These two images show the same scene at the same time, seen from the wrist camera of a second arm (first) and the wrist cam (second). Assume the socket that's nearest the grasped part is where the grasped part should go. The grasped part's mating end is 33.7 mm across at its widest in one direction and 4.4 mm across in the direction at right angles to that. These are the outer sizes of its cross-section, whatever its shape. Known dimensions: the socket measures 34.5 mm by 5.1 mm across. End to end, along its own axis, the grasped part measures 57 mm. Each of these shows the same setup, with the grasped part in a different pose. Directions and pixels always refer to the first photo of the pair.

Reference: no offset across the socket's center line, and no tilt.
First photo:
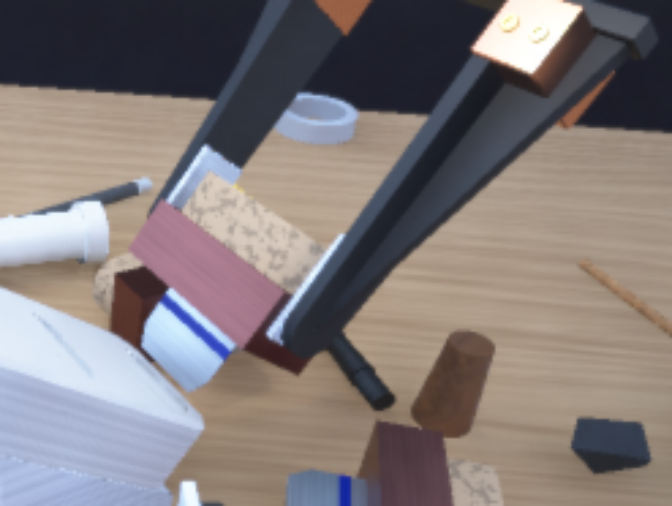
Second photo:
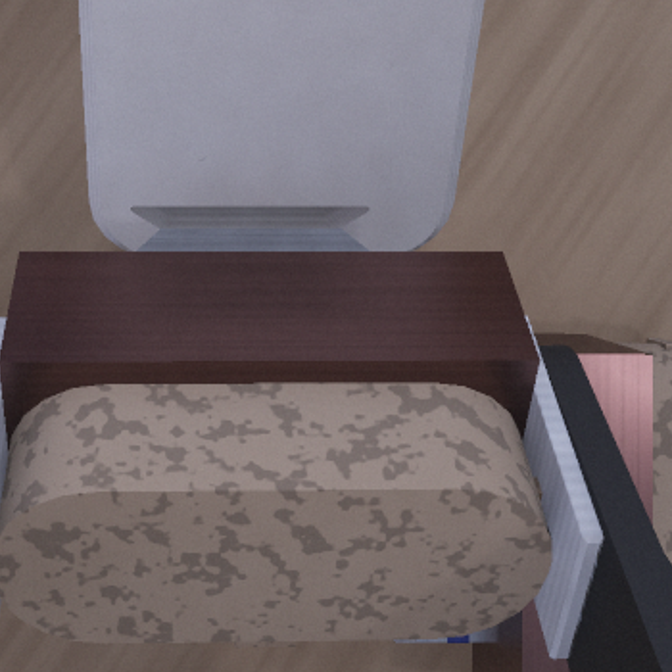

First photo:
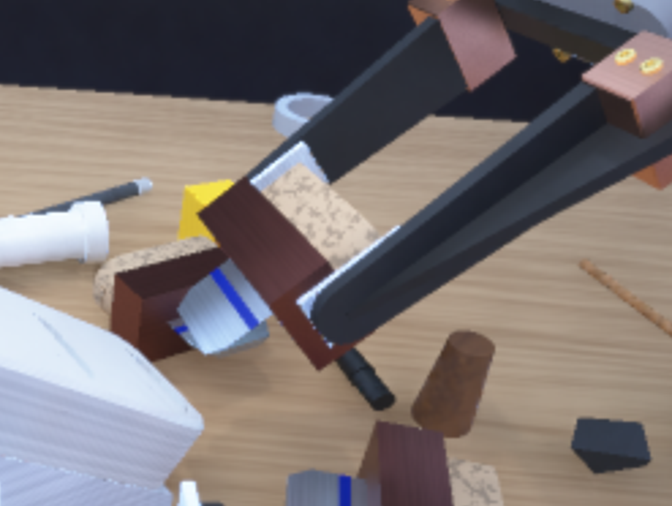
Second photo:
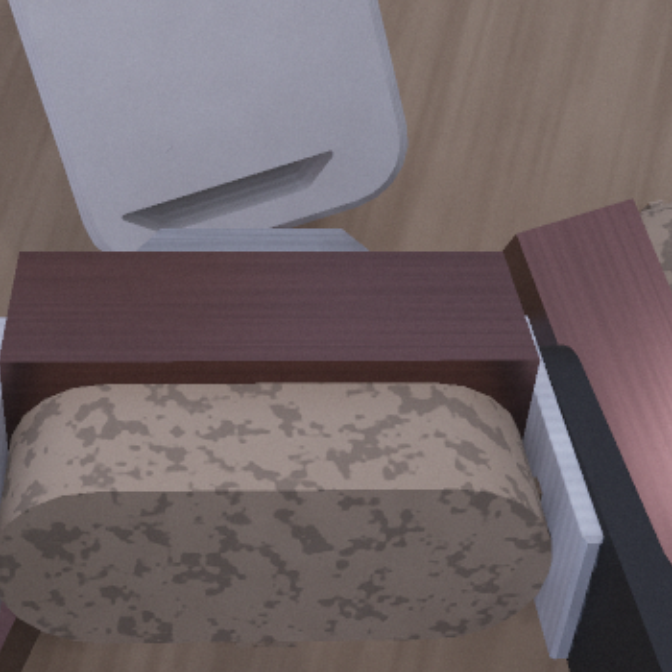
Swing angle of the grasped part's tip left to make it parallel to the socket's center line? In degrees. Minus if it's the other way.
-17
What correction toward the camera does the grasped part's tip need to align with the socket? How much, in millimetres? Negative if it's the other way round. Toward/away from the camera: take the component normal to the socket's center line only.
0.0
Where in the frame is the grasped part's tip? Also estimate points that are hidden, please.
(192, 334)
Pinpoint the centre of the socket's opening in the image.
(159, 380)

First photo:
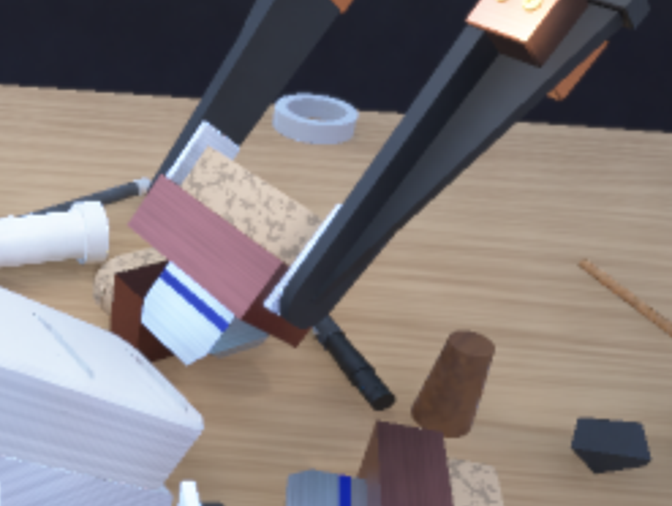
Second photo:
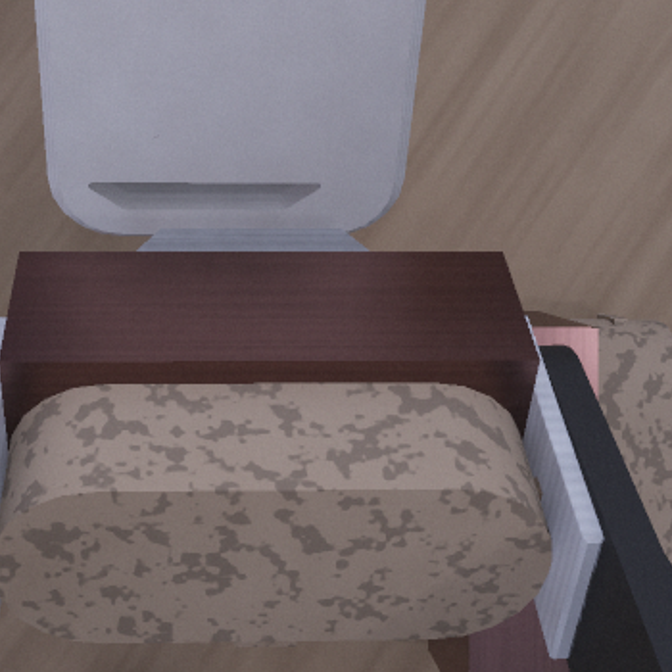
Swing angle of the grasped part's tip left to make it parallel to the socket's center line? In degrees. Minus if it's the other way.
0
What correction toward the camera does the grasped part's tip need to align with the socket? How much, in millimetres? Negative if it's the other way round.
4.2
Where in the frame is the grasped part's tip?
(166, 344)
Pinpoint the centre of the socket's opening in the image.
(159, 380)

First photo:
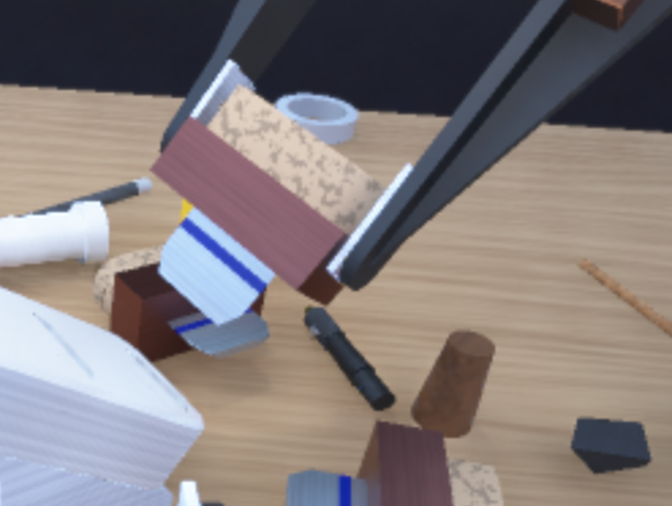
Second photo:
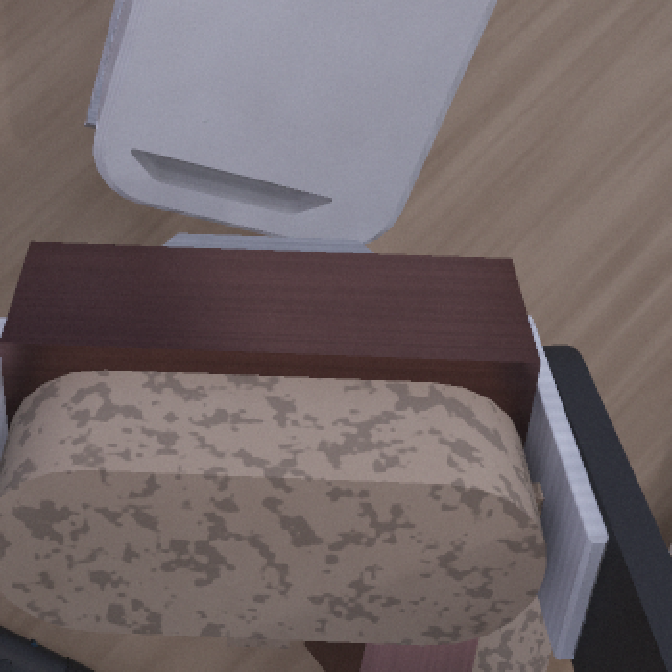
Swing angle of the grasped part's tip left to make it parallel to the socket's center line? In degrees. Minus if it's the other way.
-3
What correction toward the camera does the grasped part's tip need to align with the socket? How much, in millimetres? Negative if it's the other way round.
-4.2
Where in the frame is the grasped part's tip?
(189, 299)
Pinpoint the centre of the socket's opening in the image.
(159, 380)
